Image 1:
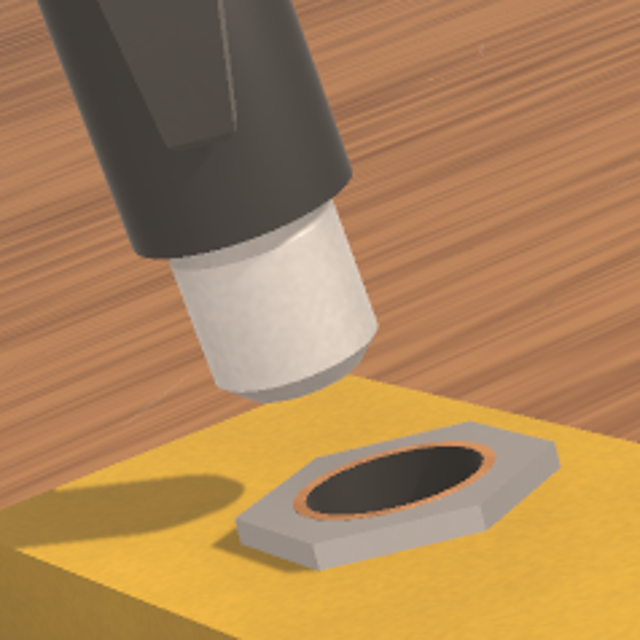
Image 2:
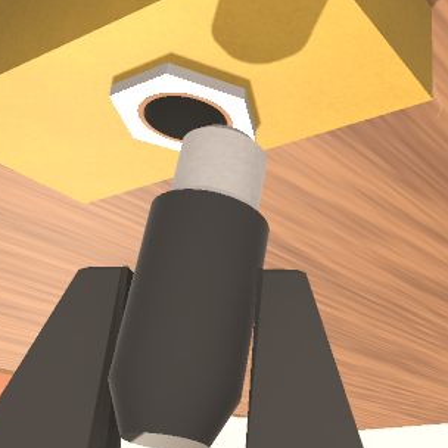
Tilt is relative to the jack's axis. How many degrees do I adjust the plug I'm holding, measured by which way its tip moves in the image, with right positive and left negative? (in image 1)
-6°
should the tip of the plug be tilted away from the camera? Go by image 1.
no
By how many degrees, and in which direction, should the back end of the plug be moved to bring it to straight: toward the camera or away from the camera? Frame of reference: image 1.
4°, away from the camera
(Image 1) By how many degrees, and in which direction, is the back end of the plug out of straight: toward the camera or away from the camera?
4°, toward the camera
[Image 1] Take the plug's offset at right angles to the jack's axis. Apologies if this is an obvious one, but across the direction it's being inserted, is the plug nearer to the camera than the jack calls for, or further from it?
further
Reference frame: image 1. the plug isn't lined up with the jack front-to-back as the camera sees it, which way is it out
back, away from the camera
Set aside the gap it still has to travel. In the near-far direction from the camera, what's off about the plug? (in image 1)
It's too far from the camera.
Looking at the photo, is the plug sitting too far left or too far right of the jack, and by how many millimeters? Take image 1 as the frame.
Too far left, 4.5 mm
